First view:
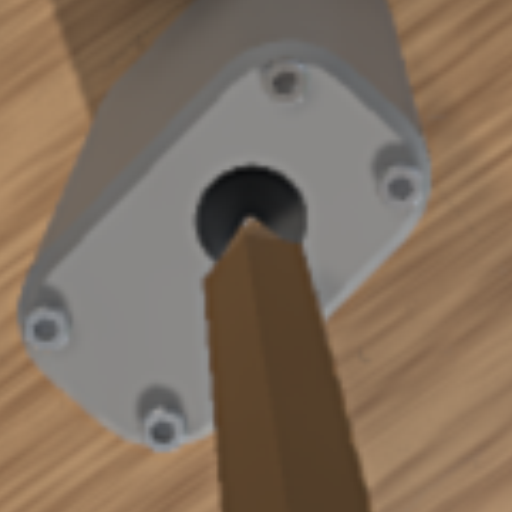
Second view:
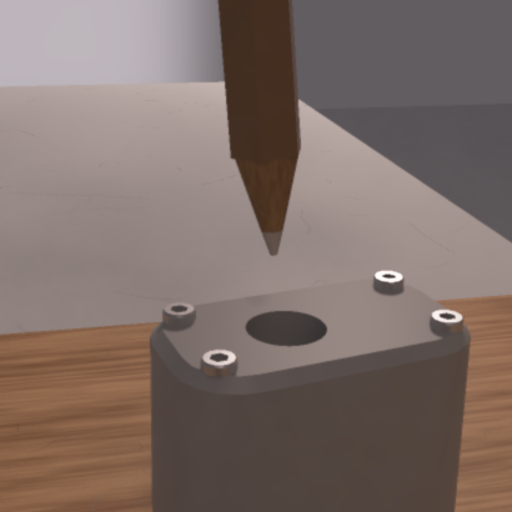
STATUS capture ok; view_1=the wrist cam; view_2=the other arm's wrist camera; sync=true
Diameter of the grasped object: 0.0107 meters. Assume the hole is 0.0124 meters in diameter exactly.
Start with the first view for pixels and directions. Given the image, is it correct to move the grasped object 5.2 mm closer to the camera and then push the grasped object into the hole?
Not yet. That move goes the wrong way. Swing the grasped object's rear end 6 degrees left, pivoting on its leading end. Shift the grasped object 5.2 mm farther from the camera. Then slide it straight in.
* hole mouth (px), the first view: (251, 219)
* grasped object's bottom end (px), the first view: (250, 223)
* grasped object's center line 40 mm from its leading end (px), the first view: (287, 440)
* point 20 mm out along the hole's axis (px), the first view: (244, 303)
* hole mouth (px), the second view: (286, 327)
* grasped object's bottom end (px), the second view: (273, 254)
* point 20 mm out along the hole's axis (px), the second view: (290, 201)
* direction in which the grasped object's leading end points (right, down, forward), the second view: [0.07, 0.97, 0.24]
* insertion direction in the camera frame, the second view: [-0.03, 0.96, 0.27]
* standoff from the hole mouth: 13.5 mm
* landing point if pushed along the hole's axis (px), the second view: (271, 341)
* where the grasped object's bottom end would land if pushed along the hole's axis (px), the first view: (254, 173)
